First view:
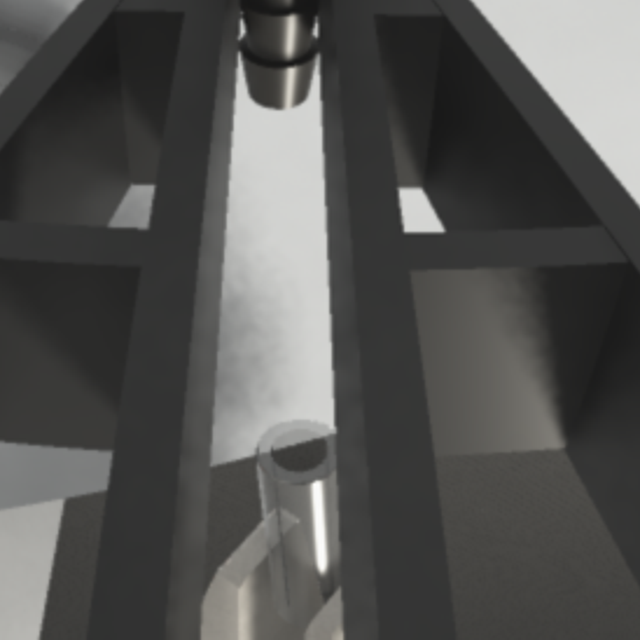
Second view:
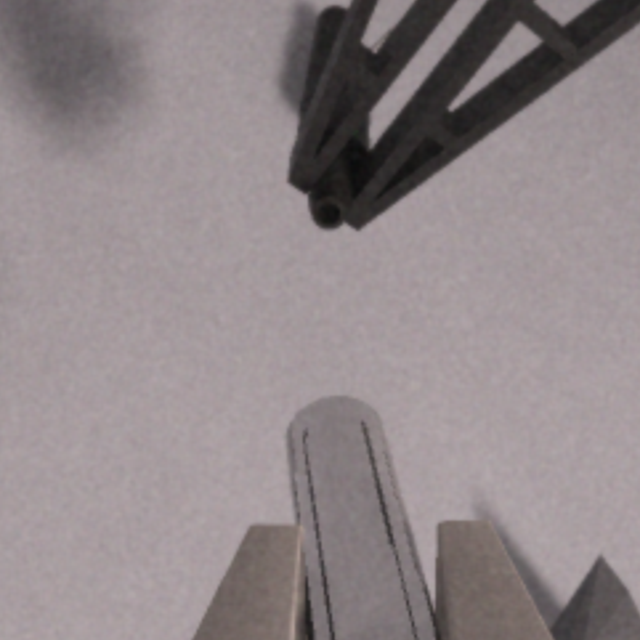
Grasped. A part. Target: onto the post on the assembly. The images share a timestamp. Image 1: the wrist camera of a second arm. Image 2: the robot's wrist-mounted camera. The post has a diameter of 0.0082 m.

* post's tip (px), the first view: (278, 90)
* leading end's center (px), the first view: (299, 450)
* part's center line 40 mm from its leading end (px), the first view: (309, 583)
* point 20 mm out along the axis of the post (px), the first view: (277, 229)
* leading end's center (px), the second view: (335, 438)
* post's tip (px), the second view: (329, 213)
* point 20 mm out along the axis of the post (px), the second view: (326, 261)
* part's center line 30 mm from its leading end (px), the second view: (362, 579)
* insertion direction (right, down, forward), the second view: [-0.05, -0.51, 0.86]
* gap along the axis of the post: 6.9 cm
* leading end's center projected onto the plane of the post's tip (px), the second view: (342, 228)
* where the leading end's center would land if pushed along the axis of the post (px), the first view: (312, 86)

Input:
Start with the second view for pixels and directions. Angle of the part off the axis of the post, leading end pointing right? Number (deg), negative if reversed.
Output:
-6

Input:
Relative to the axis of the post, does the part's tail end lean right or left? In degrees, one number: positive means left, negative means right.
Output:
-6

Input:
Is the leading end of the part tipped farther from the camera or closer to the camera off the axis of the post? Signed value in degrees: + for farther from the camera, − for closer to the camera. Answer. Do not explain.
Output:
3

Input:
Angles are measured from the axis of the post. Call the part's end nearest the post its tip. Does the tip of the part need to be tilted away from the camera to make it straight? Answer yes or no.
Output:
no

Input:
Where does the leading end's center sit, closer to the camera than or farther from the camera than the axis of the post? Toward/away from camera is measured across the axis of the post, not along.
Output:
farther

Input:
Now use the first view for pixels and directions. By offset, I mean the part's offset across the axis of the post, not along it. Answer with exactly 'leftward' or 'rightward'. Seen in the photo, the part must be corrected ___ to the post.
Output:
leftward

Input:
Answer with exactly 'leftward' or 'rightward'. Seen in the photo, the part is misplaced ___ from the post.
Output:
rightward

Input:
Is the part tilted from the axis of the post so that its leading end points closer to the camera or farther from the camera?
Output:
farther

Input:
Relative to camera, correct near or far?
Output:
Near

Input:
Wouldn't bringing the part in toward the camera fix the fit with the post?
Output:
Yes
